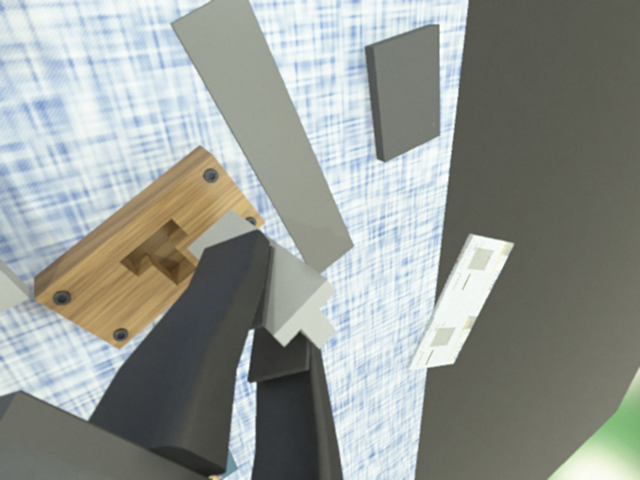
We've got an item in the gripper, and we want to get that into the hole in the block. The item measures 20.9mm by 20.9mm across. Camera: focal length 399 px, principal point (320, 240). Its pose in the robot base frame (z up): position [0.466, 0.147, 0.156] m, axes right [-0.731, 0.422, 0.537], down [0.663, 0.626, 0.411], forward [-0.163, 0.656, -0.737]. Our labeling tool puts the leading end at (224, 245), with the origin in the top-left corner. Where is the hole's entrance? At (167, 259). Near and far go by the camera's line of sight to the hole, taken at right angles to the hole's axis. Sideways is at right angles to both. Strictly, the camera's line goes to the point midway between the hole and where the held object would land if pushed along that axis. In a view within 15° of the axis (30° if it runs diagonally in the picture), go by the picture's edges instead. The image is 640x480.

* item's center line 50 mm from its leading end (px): (304, 314)
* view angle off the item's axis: 38°
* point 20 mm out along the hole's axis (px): (182, 285)
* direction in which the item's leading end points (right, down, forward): [-0.63, -0.40, 0.66]
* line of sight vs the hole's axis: 31°
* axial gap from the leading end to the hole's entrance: 10.5 mm
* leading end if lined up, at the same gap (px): (175, 272)
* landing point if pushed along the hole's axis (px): (215, 234)
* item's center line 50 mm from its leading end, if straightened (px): (287, 318)

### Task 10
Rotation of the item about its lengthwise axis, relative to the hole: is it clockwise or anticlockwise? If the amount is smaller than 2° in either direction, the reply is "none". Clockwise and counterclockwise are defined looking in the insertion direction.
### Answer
none

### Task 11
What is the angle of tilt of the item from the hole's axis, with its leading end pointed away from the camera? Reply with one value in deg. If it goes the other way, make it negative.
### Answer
-4

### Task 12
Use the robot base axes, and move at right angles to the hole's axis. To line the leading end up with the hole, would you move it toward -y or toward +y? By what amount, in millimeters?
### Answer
-y, 5.2 mm

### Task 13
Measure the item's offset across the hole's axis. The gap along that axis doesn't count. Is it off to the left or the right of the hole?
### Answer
right

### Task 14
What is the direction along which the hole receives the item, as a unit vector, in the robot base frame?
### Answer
[0.00, 0.00, -1.00]

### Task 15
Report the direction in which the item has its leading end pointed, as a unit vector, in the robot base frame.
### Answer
[0.09, -0.08, -0.99]

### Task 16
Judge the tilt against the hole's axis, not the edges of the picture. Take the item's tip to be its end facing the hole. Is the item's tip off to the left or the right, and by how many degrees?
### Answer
The left, 6°

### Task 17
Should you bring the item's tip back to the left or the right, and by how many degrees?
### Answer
The right, 6°

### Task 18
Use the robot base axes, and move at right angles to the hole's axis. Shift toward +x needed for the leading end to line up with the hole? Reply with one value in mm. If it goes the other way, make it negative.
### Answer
19.5
